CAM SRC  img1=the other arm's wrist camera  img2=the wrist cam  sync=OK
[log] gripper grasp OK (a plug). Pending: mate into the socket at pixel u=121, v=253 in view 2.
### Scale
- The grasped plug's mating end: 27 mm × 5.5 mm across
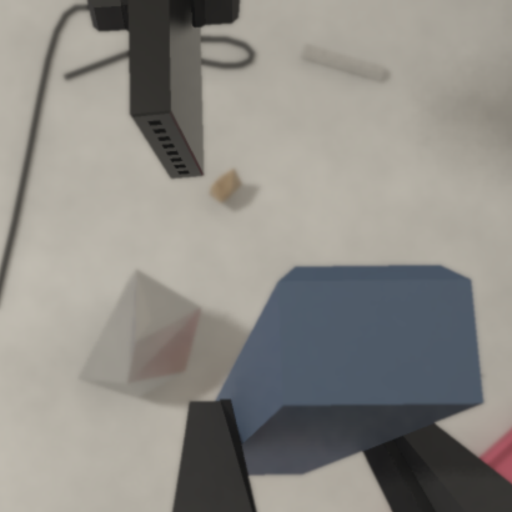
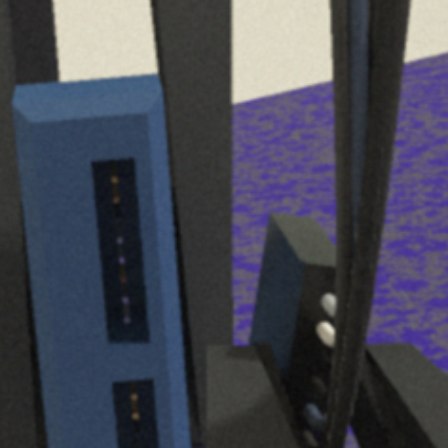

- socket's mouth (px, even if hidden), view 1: (311, 308)
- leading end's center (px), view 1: (170, 149)
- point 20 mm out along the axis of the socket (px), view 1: (303, 168)
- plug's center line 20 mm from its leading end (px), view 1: (168, 19)
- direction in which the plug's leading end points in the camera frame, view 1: [0.01, 0.98, -0.18]
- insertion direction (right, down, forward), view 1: [0.01, 0.97, -0.24]
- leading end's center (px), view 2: (274, 318)
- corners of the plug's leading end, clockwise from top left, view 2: (269, 211), (313, 217), (278, 423), (236, 417)
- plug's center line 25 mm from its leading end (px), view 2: (305, 384)
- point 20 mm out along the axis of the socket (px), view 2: (126, 300)
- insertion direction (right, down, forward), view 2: [-0.03, -0.25, 0.97]
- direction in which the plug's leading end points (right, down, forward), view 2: [-0.02, -0.18, 0.98]
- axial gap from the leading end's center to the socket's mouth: 24.2 mm
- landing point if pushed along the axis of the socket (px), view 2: (250, 260)
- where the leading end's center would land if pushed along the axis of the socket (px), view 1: (173, 314)
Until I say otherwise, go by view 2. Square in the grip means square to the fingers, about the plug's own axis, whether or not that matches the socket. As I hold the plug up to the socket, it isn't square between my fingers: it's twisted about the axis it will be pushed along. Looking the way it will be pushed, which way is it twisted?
Clockwise
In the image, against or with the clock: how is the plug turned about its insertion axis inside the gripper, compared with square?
with the clock
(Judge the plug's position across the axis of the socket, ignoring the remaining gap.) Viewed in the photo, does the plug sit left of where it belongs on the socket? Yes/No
No
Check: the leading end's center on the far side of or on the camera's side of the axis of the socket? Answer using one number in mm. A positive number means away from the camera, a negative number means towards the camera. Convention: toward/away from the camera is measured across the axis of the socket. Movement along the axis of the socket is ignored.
5.7
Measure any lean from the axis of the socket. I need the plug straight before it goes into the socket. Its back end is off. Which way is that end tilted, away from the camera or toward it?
Toward the camera.
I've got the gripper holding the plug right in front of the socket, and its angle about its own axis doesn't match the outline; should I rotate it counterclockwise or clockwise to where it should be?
Rotate it 13° counterclockwise.
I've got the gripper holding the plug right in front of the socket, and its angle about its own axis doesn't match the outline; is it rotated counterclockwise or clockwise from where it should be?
It's rotated 13° clockwise from where it should be.
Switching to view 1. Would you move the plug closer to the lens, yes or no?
Yes
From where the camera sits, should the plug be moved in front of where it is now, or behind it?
in front
